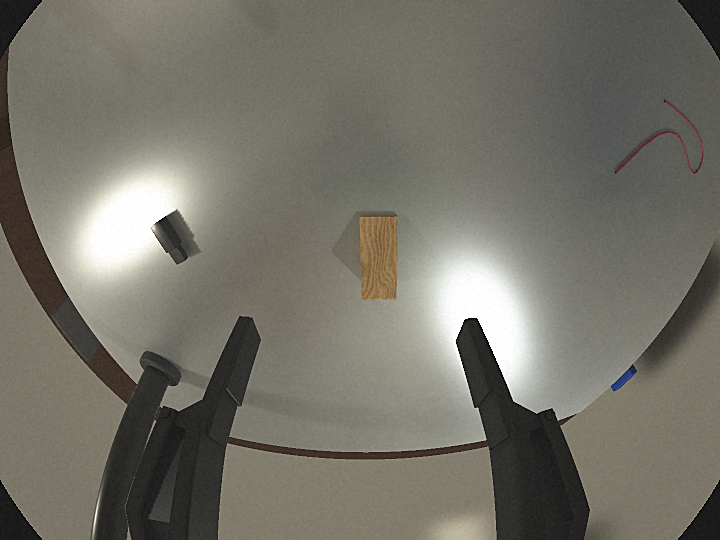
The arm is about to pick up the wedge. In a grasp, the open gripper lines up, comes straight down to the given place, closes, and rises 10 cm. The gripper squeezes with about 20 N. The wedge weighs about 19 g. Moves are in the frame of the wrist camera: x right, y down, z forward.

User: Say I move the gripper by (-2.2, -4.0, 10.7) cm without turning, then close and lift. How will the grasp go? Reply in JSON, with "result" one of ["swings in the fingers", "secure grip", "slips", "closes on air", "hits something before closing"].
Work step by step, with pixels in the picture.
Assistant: Open fingertips: (279, 258) and (391, 258)
Their height above the table: 0.3 cm
Way in: a finger hits the wedge at (396, 278).
Answer: {"result": "hits something before closing"}

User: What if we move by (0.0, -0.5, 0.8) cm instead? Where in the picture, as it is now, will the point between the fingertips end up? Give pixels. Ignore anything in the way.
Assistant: (358, 319)

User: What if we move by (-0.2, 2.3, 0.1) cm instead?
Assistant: (353, 376)
